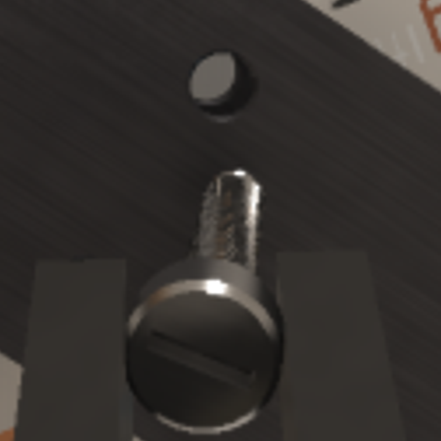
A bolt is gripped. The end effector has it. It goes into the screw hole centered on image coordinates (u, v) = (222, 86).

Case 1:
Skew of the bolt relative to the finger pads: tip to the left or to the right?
right
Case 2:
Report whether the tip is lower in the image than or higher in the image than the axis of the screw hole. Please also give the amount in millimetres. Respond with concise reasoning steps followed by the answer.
Tip at (234,198), screw hole at (222,86)
Gap along the axis ≈ 4.2 mm
Pushed straight in, it lands at (230,193)
Its miss has a component of 107.2 px toward the bottom of the picture
Scale that way ≈ 7.44 px/mm
Offset = 107.2 / 7.44 = 14.4 mm
=> lower, 14.4 mm
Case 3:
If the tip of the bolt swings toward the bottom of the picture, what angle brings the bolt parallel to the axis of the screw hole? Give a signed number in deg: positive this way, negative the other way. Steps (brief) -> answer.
Tip at (234,198)
50 mm back along its center line: (205,340)
If it were straight, that would be at (297,294)
The difference has a component of 46.7 px toward the bottom of the picture
At about 10.18 px/mm, that's 46.7 / 10.18 = 4.6 mm
Its rear end leans asin(4.6 / 50) = 5° that way, so its tip points toward the top of the picture
=> 5
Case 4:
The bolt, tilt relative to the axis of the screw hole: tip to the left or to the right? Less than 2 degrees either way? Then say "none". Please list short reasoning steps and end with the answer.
Tip at (234,198)
50 mm back along its center line: (205,340)
If it were straight, that would be at (297,294)
The difference has a component of 91.3 px to the left
At about 10.33 px/mm, that's 91.3 / 10.33 = 8.8 mm
Its rear end leans asin(8.8 / 50) = 10° that way, so its tip points to the right
=> right
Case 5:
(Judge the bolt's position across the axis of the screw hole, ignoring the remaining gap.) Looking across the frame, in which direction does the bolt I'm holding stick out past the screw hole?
To the right.
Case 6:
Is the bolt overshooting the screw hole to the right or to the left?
right
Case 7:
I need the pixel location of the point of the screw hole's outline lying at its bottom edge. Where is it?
(222,117)
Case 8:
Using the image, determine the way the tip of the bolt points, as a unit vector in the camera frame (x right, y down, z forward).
[0.10, -0.19, 0.98]
